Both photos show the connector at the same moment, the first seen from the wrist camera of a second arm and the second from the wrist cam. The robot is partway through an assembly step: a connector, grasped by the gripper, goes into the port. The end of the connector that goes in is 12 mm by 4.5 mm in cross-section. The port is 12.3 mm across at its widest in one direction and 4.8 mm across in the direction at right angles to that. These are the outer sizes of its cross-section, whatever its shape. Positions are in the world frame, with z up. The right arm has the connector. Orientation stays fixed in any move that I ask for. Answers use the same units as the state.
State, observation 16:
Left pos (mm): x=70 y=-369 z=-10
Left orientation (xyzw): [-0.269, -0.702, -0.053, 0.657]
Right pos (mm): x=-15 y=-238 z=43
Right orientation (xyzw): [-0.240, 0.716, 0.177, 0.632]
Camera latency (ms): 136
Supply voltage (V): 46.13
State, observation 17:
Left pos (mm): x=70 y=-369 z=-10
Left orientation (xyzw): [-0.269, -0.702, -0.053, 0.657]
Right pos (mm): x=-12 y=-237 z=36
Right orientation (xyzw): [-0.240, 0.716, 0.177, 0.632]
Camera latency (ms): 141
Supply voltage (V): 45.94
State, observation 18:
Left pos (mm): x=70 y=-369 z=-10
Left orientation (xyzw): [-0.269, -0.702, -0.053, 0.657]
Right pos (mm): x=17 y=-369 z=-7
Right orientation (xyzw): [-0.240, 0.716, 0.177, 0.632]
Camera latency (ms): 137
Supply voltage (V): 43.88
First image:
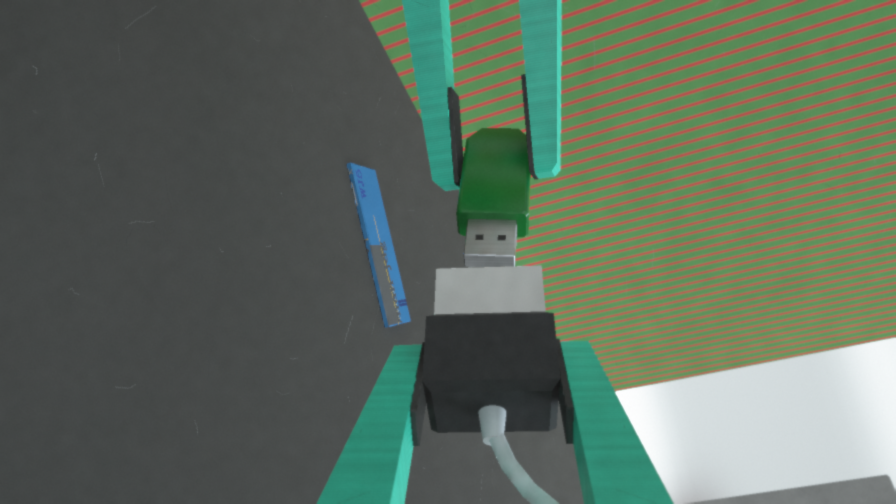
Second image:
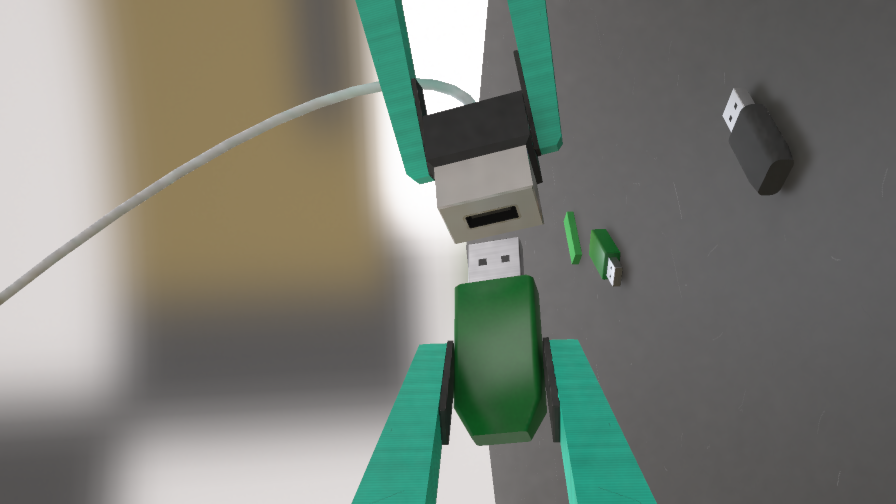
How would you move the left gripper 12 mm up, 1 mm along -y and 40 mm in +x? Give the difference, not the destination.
x=40 y=-1 z=12
